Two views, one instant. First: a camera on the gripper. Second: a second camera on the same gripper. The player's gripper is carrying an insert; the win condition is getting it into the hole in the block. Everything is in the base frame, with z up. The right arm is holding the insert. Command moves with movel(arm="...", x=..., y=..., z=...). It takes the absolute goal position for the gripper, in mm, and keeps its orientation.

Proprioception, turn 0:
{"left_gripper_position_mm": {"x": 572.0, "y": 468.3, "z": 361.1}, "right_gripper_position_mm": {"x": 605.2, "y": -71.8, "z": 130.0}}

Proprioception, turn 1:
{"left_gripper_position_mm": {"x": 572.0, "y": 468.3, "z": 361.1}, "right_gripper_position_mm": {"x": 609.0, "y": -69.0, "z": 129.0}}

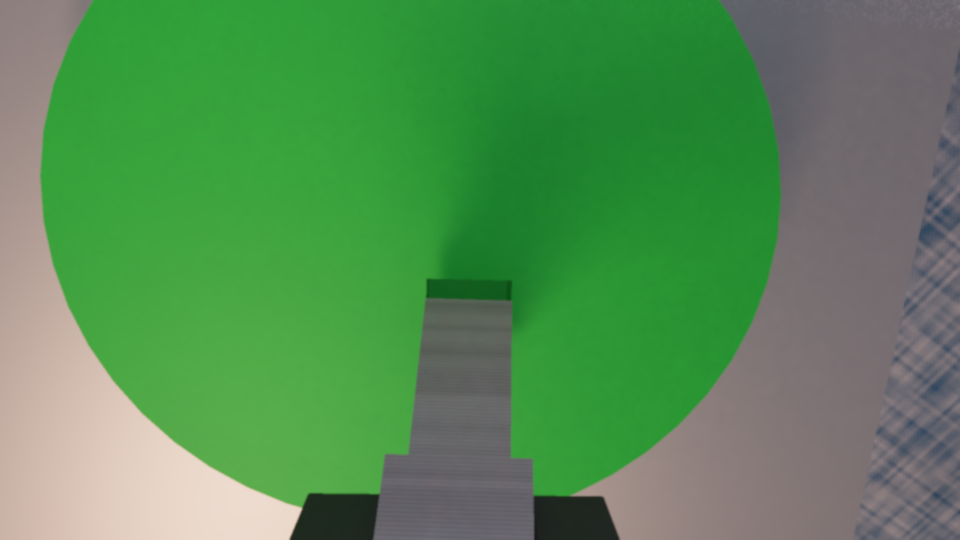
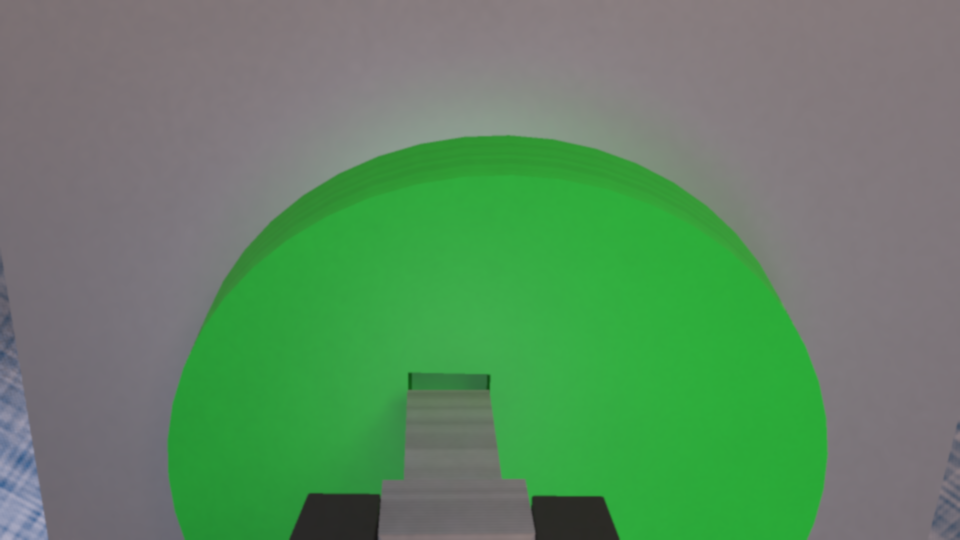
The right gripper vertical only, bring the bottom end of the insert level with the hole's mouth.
movel(arm="right", x=609.0, y=-69.0, z=124.4)

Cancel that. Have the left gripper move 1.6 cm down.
movel(arm="left", x=572.0, y=468.3, z=345.1)
